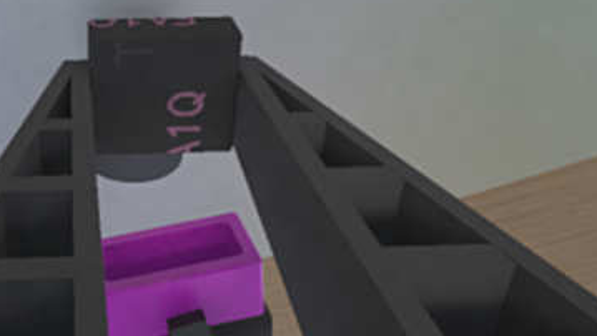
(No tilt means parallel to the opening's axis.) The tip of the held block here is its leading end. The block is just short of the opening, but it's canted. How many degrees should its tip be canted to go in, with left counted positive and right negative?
-7°

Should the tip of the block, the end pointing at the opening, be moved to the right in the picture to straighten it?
Yes

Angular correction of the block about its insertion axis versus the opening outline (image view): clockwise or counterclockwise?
counterclockwise

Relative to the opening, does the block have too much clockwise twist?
Yes.

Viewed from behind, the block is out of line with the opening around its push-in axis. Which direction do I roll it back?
Counterclockwise

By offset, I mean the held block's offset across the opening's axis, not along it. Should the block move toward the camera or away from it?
toward

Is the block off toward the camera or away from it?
away
